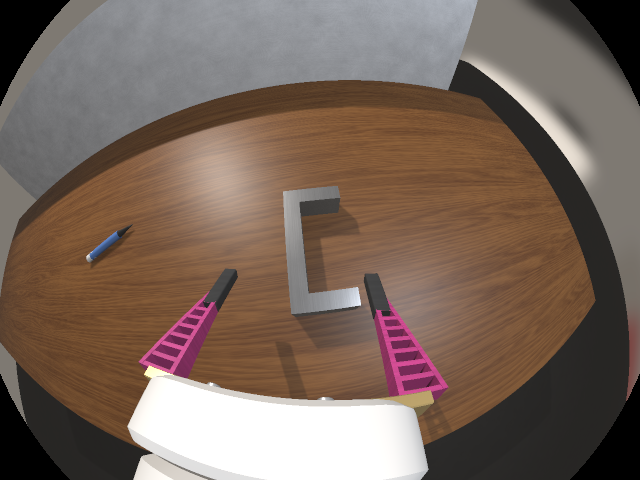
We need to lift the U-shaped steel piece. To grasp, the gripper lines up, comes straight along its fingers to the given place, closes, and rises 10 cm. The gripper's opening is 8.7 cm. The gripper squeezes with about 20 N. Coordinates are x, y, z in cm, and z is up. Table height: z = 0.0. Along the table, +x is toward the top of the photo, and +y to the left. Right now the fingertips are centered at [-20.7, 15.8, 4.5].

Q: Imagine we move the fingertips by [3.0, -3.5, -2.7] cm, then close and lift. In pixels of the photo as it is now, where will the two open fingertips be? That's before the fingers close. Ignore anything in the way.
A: [293, 248] and [394, 250]

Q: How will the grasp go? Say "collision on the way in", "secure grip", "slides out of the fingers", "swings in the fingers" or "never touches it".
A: collision on the way in

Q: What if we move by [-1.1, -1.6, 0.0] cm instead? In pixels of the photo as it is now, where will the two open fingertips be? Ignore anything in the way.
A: [257, 289] and [388, 292]
